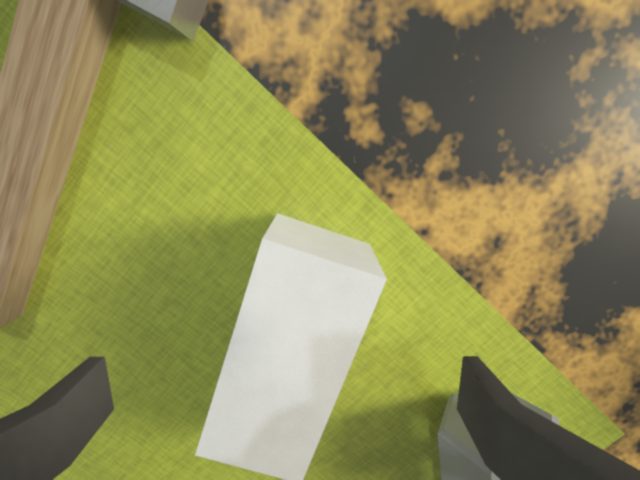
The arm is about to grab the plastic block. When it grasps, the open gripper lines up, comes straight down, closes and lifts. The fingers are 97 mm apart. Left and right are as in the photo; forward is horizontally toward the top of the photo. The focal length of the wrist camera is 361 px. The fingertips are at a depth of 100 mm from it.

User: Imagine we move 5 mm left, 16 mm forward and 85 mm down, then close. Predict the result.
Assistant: It's held firmly, and lifts cleanly.

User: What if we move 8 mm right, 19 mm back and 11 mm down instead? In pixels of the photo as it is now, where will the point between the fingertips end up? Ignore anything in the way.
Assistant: (315, 410)
